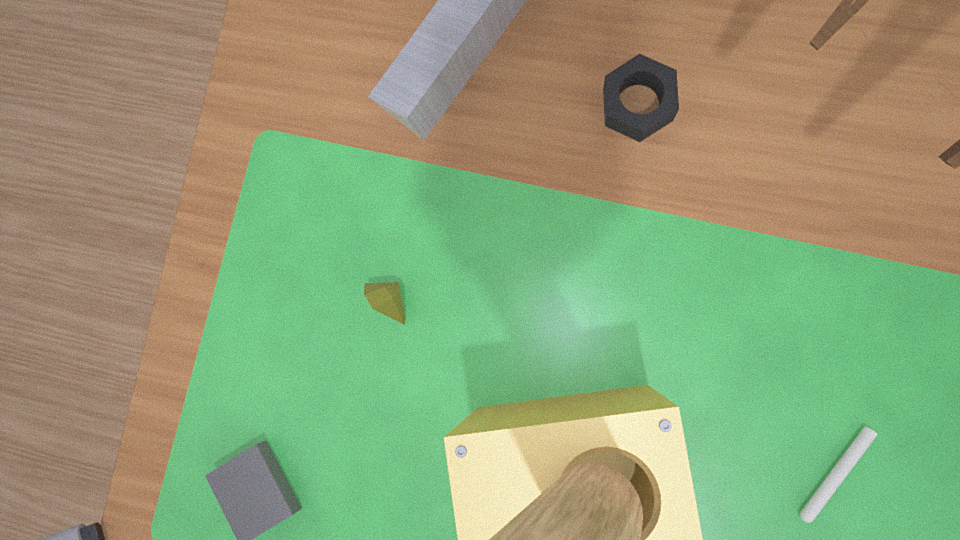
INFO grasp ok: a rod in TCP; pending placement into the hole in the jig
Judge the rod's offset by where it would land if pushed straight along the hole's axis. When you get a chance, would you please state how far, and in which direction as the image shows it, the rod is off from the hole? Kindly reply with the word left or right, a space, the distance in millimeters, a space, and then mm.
left 5.1 mm
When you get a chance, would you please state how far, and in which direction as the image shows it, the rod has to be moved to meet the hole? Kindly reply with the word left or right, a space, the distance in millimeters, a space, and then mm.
right 5.1 mm
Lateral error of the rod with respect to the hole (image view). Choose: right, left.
Left
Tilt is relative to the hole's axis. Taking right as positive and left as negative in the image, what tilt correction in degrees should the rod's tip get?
-7°
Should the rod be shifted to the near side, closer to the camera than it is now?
Yes
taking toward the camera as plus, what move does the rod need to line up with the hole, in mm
+0.9 mm
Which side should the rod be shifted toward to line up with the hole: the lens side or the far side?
the lens side
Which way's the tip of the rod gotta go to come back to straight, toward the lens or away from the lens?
Toward
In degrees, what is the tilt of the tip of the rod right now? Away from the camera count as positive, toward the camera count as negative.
+7°
